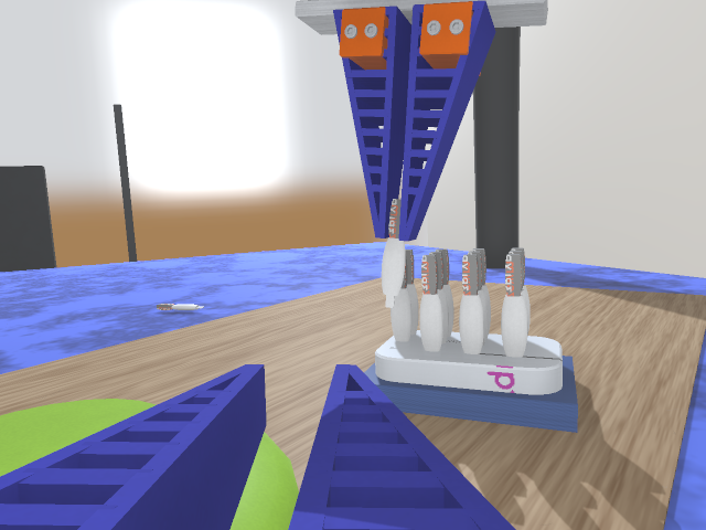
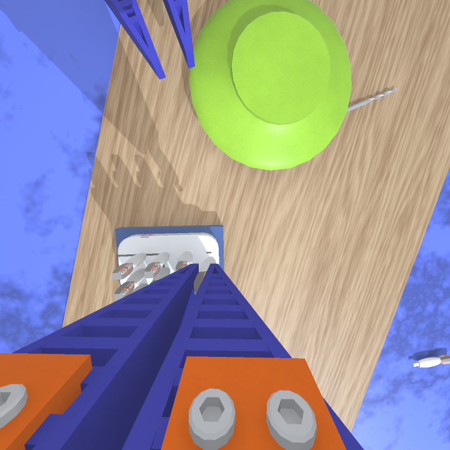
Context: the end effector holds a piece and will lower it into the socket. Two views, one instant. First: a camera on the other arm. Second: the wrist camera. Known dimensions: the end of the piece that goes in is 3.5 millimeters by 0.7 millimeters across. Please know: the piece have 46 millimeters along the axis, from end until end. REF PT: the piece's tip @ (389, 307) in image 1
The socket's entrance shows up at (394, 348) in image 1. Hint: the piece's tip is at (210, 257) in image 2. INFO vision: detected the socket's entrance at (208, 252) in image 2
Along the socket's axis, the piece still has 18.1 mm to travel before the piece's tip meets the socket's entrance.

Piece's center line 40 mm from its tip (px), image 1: (398, 212)
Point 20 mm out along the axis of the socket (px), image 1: (392, 302)
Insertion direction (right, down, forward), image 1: [0.05, 0.99, 0.12]
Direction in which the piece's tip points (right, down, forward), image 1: [-0.08, 0.99, 0.15]
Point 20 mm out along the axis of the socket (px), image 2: (209, 260)
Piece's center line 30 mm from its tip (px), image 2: (204, 275)
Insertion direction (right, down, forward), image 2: [-0.10, -0.12, 0.99]
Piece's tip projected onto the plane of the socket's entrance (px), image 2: (210, 250)
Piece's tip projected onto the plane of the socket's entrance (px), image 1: (391, 349)
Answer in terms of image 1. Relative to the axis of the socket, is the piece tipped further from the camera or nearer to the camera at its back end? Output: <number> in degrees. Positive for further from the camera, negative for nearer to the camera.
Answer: -1
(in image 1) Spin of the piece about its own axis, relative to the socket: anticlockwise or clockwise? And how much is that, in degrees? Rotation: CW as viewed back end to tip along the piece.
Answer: Hard to tell from this view: somewhere between 27° clockwise and 25° anticlockwise. I'd look again from closer, or from another side.
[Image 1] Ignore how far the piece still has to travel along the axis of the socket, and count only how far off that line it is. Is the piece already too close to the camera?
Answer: Yes
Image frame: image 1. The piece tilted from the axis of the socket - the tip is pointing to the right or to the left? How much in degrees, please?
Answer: Left, 7°
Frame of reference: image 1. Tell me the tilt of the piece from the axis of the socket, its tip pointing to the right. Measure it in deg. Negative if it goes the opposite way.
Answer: -7
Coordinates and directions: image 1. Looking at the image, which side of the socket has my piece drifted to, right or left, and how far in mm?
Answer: Left, 1.5 mm
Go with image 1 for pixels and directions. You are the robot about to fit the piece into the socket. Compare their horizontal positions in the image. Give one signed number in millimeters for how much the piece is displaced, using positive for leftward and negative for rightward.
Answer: +1.5 mm
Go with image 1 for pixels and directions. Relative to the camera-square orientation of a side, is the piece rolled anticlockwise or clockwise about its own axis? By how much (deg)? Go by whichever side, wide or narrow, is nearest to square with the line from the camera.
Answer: Unclear from this view: somewhere between 32° clockwise and 30° anticlockwise. A closer look or another angle would help.
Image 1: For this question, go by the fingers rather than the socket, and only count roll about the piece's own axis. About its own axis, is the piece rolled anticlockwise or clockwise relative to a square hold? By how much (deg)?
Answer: Unclear from this view: somewhere between 39° clockwise and 13° anticlockwise. I'd look again from closer, or from another side.
